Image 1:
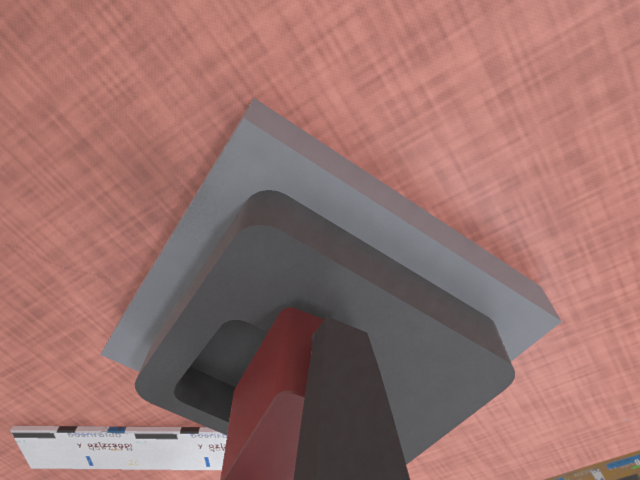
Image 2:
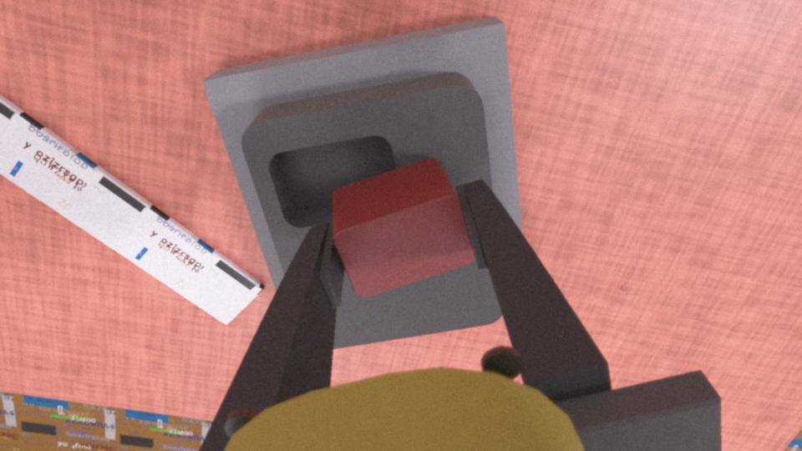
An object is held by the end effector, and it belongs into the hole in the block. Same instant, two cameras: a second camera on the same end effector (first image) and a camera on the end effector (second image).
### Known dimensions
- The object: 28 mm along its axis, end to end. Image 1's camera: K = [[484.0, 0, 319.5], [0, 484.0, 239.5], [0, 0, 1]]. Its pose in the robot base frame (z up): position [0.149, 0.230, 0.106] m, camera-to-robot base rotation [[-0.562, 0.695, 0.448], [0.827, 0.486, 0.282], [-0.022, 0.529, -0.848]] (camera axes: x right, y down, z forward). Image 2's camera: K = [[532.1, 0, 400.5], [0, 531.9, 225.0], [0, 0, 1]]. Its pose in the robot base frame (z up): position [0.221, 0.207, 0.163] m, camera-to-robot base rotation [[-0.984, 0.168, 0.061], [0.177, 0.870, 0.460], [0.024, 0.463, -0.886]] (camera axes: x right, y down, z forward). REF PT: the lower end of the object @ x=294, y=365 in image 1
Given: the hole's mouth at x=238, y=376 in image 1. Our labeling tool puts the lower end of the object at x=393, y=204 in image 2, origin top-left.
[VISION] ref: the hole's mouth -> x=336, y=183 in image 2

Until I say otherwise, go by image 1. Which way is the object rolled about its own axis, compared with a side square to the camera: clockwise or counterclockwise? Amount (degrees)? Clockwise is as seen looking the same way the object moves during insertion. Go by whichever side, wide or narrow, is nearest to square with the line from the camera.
Clockwise, 26°
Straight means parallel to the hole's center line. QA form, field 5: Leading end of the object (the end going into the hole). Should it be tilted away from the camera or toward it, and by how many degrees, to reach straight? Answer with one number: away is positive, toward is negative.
-5°
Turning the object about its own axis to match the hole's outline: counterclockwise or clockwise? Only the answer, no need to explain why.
Clockwise
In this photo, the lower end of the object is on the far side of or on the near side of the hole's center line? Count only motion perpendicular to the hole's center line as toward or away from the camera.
Near side
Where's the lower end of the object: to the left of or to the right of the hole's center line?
Right
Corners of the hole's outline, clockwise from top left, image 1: x=230, y=313, x=314, y=356, x=245, y=429, x=167, y=396
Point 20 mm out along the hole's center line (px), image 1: x=224, y=440
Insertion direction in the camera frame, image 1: [0.02, -0.53, 0.85]
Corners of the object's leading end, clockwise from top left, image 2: x=329, y=190, x=437, y=155, x=454, y=216, x=353, y=249
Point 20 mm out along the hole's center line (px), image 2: x=330, y=212
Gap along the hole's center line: 4 mm
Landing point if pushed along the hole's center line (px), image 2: x=393, y=198
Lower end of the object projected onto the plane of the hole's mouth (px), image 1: x=295, y=354
